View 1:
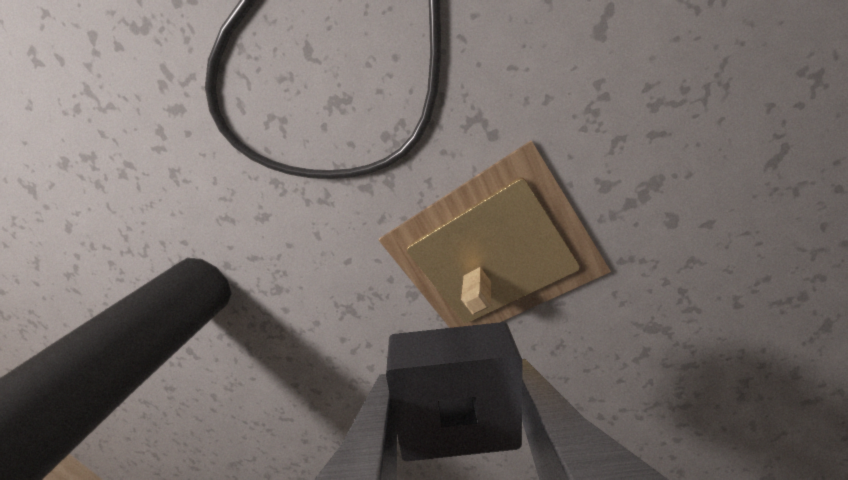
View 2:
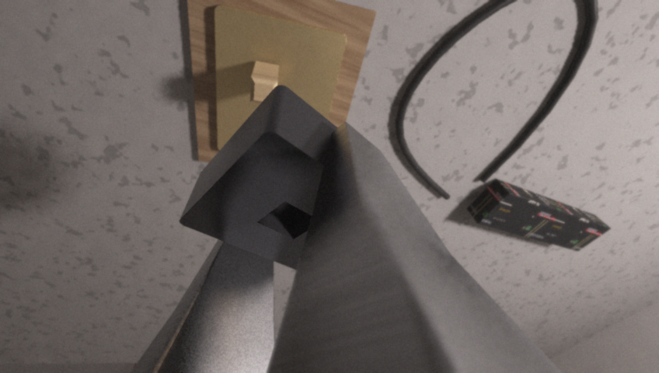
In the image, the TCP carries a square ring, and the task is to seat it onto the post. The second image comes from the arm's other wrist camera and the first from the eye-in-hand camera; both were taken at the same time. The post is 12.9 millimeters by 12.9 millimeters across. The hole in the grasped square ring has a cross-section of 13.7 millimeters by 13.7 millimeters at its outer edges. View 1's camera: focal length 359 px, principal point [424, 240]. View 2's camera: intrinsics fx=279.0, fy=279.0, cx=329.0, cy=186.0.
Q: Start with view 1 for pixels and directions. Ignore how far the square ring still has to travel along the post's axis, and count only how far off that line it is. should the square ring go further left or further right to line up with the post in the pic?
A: further right
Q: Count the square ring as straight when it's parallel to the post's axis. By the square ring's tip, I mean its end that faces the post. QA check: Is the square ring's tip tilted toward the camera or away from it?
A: The tip is tilted 2° away from the camera.
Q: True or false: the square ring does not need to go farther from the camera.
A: False
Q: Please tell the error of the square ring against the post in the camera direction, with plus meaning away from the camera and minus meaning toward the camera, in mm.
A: -11.9 mm
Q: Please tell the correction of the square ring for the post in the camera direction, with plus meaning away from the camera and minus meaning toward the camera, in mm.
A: +11.9 mm
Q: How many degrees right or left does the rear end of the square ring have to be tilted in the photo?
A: 11° left.
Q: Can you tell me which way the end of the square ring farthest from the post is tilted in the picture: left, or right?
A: Right
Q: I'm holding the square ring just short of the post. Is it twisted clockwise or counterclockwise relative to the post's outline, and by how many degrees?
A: Clockwise, 30 degrees.
